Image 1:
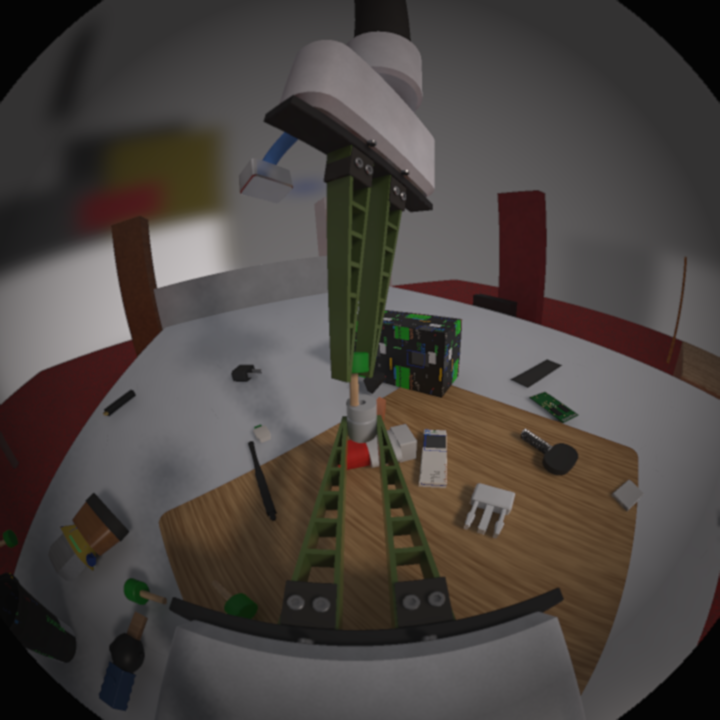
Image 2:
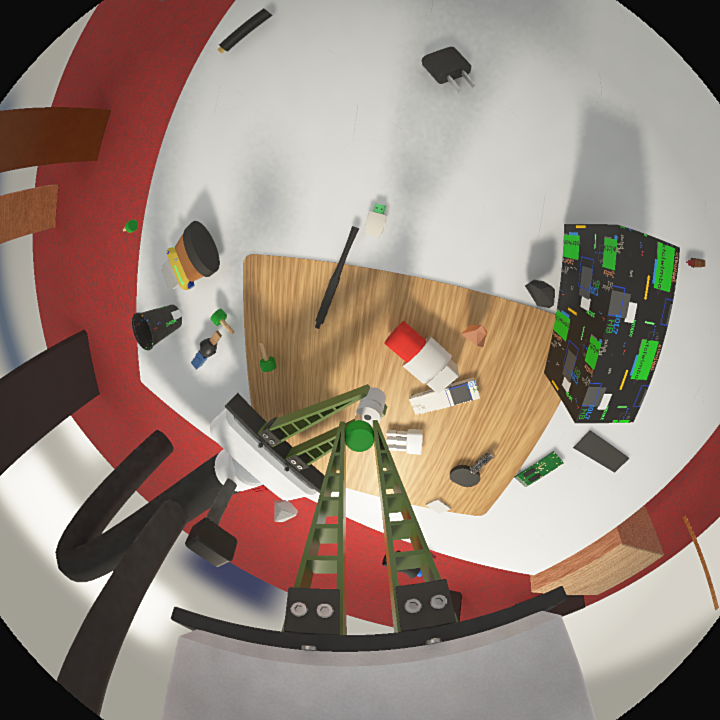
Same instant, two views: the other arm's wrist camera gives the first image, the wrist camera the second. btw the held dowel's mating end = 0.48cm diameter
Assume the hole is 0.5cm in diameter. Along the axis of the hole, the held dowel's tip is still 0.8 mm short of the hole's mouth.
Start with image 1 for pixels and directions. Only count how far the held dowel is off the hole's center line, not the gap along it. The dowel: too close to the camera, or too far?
Too close
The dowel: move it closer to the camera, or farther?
Farther
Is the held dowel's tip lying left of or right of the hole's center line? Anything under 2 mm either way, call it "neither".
left
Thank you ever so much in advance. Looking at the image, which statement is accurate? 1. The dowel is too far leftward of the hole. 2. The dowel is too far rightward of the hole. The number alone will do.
1
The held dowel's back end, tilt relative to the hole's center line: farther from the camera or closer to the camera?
farther
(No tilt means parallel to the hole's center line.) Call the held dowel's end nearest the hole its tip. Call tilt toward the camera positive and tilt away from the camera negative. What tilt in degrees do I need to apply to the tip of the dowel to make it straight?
-19.2°
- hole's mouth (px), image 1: (361, 402)
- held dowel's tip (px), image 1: (354, 405)
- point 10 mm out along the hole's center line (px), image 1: (360, 386)
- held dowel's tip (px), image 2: (358, 416)
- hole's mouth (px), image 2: (367, 417)
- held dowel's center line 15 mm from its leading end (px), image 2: (359, 428)
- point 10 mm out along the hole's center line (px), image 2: (364, 427)
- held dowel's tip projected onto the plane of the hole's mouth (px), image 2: (358, 416)
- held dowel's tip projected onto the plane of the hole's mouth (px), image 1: (354, 406)
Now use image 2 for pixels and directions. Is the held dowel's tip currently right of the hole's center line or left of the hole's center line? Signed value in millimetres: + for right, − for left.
-5.6
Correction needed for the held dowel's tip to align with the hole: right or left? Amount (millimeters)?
5.6 mm right
